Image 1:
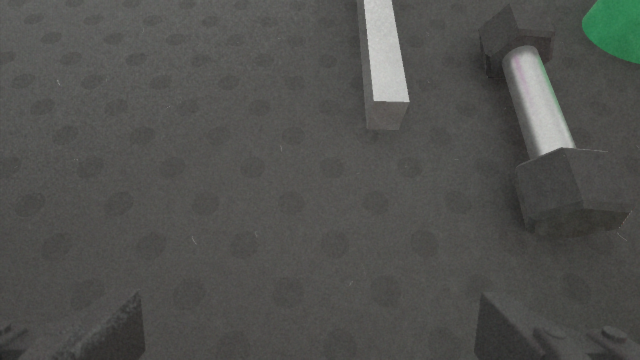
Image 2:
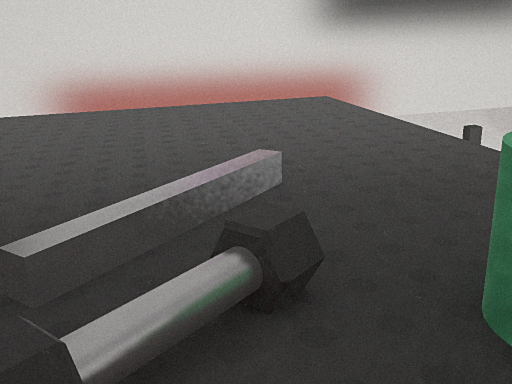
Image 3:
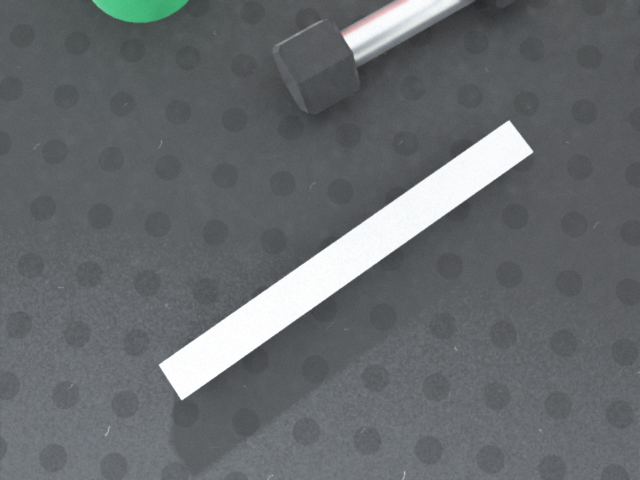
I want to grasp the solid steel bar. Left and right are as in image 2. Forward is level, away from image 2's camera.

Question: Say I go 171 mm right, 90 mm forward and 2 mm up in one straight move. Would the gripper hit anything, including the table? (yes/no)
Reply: no
